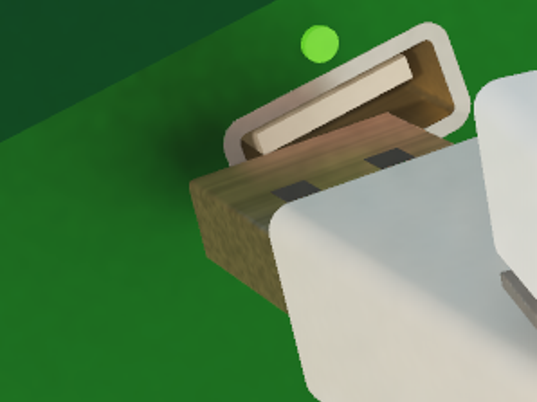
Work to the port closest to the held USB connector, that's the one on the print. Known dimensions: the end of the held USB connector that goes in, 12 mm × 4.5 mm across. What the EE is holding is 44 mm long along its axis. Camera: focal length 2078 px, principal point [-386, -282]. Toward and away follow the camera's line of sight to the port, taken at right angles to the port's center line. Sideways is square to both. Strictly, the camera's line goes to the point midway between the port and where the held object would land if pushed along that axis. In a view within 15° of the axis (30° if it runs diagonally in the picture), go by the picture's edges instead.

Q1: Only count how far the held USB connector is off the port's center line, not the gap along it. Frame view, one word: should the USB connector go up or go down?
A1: up
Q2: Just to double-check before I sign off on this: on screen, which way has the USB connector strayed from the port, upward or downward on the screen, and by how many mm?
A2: Downward, 4.2 mm
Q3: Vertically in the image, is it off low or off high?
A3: Low
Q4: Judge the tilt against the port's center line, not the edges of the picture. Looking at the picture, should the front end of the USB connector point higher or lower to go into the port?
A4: higher
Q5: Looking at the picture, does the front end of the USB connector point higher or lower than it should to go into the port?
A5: lower
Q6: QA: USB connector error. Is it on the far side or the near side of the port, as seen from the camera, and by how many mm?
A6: Near side, 2.5 mm
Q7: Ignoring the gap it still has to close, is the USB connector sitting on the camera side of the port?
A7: Yes
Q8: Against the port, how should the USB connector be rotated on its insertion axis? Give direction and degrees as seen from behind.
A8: Anticlockwise 9°
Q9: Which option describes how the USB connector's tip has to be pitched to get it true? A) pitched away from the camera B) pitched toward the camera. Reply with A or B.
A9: B
